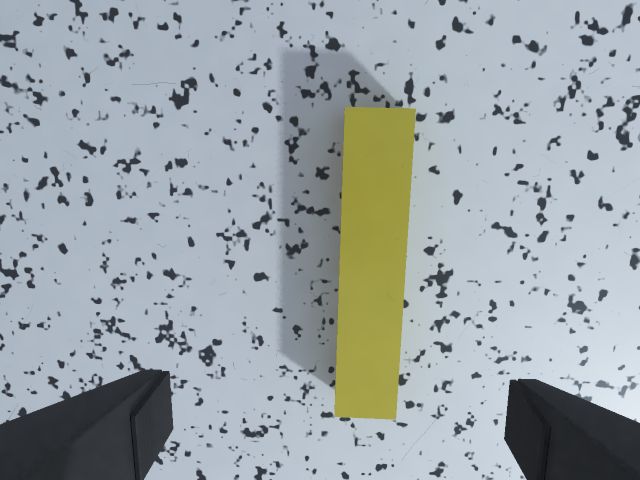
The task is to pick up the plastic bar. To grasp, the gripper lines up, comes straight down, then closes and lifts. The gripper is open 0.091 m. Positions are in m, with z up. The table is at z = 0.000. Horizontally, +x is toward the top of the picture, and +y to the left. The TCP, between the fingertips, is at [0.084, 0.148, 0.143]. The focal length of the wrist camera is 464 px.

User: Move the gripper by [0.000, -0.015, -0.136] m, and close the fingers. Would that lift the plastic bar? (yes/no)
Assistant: yes

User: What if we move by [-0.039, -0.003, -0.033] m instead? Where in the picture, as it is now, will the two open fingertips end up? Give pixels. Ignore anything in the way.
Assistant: [219, 447] and [472, 455]
